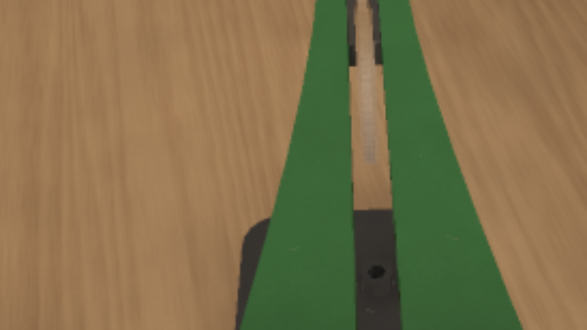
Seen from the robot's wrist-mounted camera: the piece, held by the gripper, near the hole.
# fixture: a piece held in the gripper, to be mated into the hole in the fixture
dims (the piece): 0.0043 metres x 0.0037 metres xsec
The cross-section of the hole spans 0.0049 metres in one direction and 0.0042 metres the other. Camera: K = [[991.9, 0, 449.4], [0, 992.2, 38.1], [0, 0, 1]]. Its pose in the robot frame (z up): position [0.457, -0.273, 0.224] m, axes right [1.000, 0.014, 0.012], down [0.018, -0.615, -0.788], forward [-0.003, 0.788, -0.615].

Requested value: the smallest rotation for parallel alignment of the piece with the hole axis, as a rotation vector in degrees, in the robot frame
[0, 0, 0]
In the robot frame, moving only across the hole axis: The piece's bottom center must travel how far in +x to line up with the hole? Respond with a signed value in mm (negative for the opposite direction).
0.0
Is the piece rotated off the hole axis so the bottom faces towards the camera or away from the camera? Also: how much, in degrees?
0°
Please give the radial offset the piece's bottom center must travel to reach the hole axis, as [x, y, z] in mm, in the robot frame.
[0.0, -0.2, 0.0]
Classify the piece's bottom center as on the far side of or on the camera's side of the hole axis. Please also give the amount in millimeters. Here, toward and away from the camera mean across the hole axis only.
far side, 0.2 mm
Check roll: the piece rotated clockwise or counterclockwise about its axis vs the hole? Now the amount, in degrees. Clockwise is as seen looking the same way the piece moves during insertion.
Can't tell exactly from this view: probably between 7° clockwise and 33° counterclockwise. I'd look again from closer, or from another side.
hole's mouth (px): (376, 271)
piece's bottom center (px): (370, 158)
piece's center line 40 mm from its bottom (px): (363, 26)
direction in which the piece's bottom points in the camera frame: [-0.01, 0.79, 0.62]
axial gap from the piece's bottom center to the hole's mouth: 41.7 mm
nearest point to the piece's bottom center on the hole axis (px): (370, 159)
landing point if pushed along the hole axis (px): (376, 271)
